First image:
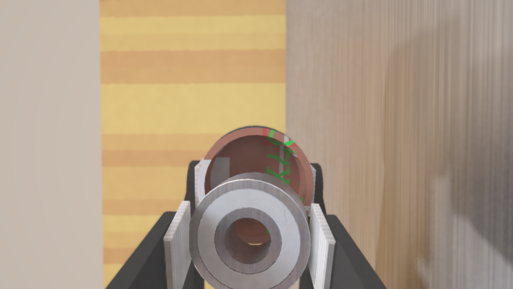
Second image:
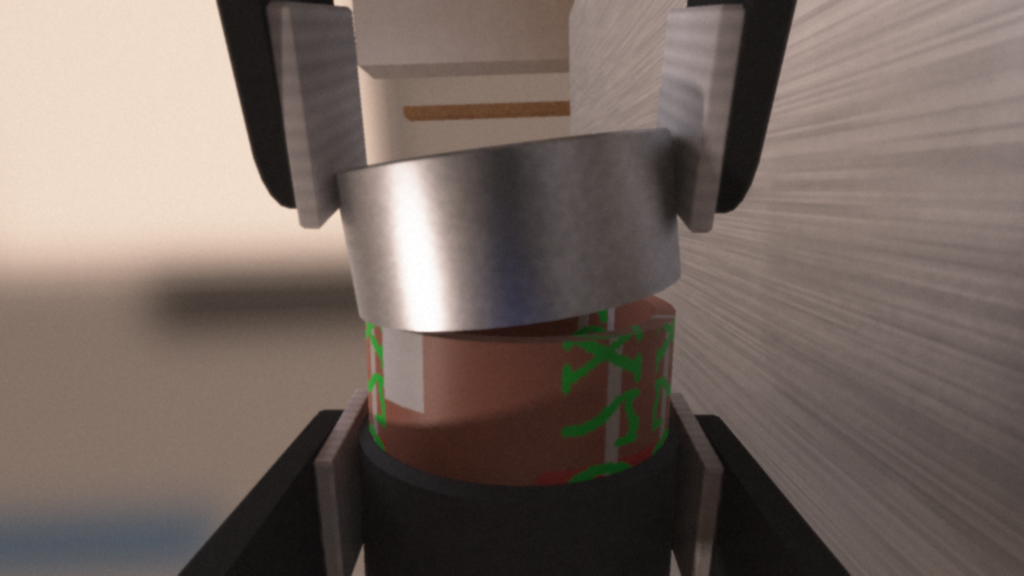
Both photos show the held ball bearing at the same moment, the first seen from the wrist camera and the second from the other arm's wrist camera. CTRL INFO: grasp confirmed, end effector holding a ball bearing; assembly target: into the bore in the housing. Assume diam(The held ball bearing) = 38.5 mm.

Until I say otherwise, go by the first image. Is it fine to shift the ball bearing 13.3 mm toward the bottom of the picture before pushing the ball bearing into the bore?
No. That move goes the wrong way. Swing the ball bearing's tail end 8.0° right, pivoting on its leading end. Move the ball bearing 13.3 mm toward the top of the picture. Then push it straight in.
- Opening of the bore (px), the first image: [255, 186]
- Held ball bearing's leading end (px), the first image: [254, 225]
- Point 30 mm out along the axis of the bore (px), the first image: [256, 204]
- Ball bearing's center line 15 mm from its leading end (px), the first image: [248, 239]
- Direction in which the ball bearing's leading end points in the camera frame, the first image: [0.12, -0.05, 0.99]
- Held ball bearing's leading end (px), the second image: [518, 285]
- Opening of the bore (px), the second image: [520, 302]
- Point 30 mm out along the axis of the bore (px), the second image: [522, 87]
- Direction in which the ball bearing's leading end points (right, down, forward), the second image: [0.13, 0.97, 0.20]
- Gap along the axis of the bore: 4.9 mm
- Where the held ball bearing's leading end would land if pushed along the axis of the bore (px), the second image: [518, 324]
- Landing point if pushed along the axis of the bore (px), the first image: [254, 221]
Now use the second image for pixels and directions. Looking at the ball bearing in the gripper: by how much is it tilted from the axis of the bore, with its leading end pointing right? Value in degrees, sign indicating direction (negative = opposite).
7.9
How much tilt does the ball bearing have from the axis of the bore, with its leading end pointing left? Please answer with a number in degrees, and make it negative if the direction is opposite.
-7.9
